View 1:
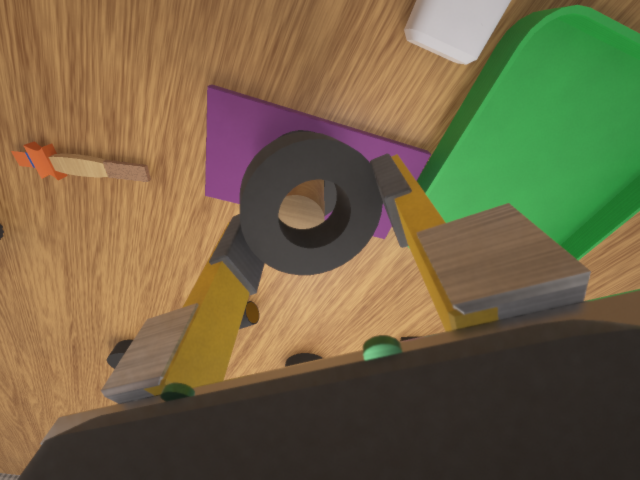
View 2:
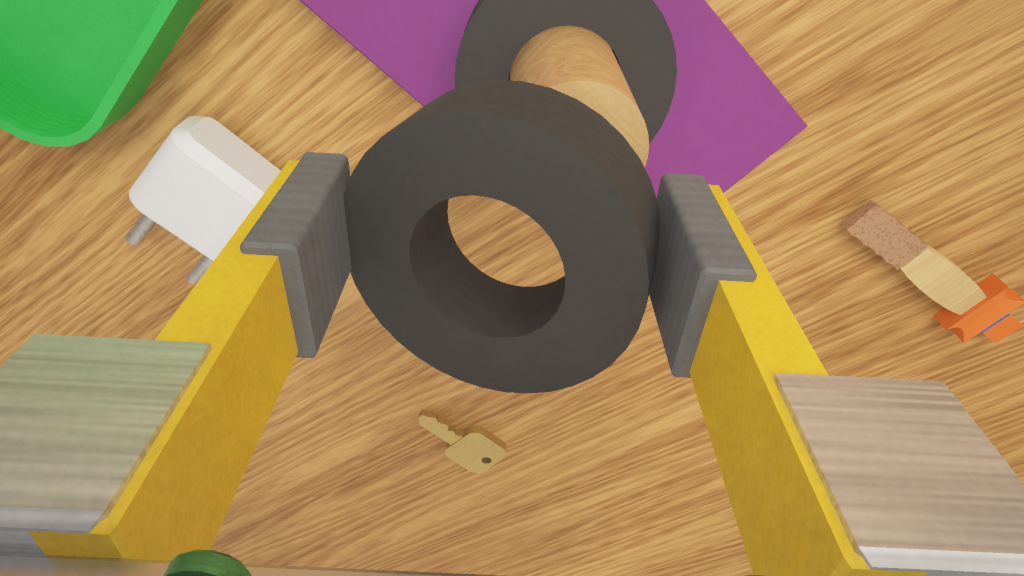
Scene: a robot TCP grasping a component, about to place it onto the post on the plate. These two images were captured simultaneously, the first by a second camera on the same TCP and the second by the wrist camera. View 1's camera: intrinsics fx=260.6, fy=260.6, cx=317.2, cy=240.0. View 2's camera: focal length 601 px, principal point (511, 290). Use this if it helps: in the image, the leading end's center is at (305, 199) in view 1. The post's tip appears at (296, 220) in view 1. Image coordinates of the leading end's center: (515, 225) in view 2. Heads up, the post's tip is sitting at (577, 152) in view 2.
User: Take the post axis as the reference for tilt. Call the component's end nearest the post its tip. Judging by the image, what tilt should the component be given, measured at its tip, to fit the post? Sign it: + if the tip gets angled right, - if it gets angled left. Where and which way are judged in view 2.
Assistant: -17°
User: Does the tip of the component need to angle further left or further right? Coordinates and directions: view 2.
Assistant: Further left
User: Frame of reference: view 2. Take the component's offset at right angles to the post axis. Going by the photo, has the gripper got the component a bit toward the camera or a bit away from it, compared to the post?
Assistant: A bit away from the camera, 9 mm.
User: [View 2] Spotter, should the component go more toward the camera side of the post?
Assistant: Yes
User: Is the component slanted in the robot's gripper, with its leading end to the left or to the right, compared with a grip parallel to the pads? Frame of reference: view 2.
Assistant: Right
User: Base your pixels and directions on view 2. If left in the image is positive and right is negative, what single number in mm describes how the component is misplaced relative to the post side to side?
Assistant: +11 mm
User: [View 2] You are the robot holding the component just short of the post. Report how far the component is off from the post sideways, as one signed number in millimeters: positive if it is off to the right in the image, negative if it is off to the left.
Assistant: -11 mm
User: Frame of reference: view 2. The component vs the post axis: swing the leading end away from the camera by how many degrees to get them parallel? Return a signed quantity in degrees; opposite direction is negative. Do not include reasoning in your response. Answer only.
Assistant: -3
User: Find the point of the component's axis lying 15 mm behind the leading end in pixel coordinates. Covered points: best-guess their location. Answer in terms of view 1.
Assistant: (315, 215)
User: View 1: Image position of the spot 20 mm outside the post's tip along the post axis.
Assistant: (292, 248)
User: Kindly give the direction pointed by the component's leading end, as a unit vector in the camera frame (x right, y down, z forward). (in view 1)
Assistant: [-0.26, -0.49, 0.84]
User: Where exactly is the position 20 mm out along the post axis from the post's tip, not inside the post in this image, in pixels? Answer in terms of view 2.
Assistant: (587, 208)
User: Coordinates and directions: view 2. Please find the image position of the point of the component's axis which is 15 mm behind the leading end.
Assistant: (485, 269)
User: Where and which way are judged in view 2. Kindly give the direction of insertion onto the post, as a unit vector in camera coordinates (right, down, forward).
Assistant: [0.02, -0.58, 0.81]
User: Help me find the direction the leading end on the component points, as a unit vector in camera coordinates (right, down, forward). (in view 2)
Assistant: [0.30, -0.54, 0.78]
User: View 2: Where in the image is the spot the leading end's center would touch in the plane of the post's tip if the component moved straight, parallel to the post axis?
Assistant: (515, 205)
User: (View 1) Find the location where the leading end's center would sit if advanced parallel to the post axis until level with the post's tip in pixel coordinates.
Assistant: (306, 191)
